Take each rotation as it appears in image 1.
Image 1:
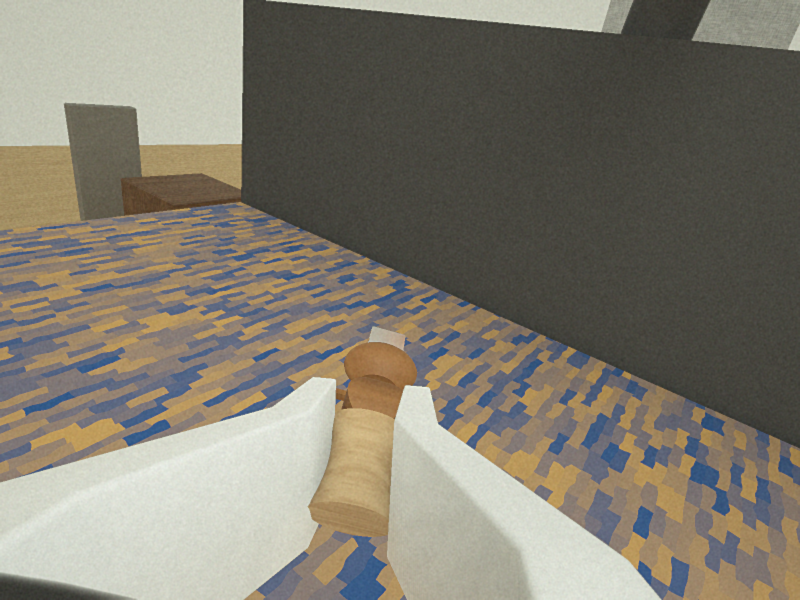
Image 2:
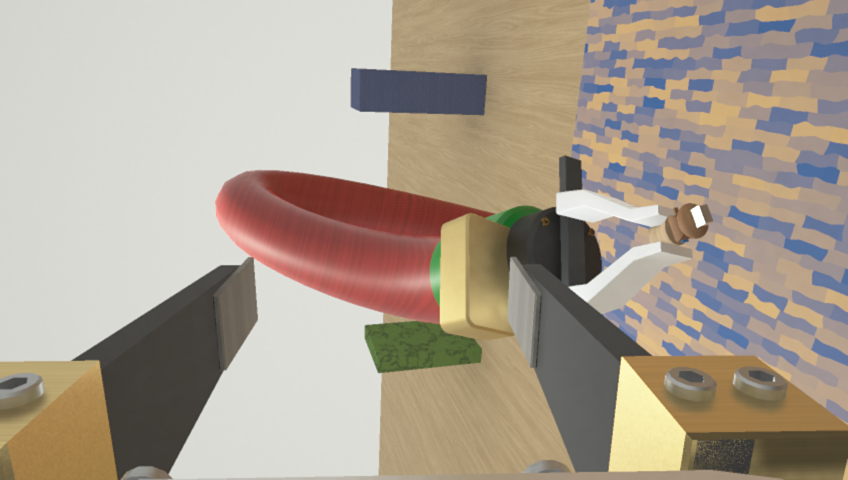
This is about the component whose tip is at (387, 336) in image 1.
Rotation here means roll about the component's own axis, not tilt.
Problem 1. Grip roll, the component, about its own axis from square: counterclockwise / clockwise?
Clockwise

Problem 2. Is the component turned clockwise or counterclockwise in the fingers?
Clockwise

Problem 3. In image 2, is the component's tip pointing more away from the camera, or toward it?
Toward
